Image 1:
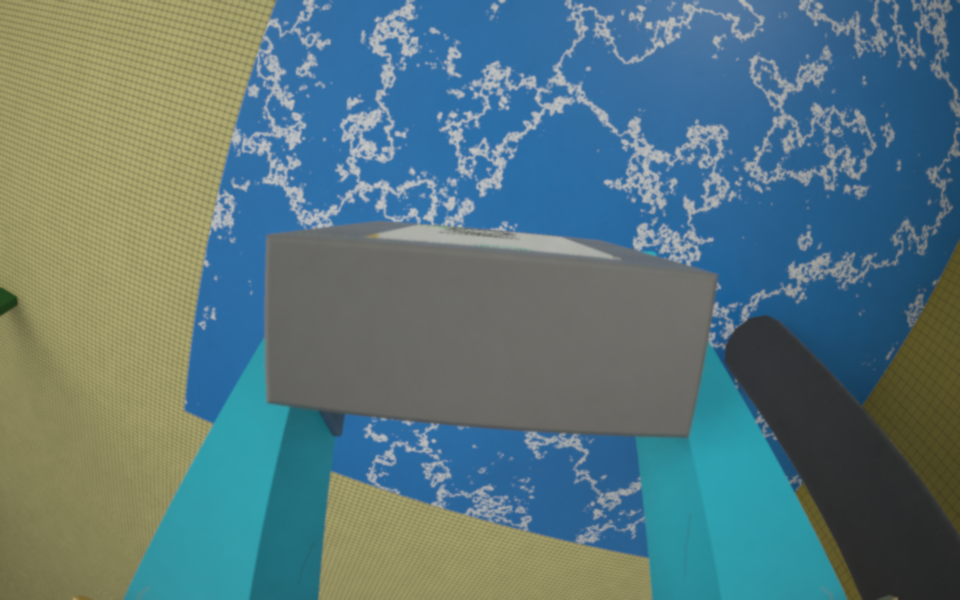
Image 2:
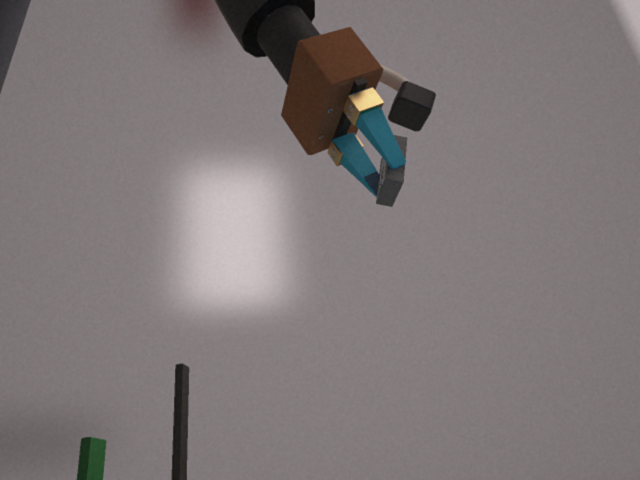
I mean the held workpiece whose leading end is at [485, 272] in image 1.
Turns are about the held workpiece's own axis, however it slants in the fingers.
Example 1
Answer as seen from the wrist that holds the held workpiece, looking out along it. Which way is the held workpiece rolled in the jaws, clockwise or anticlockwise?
clockwise

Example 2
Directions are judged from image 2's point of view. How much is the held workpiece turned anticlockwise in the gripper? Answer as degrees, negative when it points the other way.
5

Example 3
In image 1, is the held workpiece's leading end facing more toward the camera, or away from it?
away
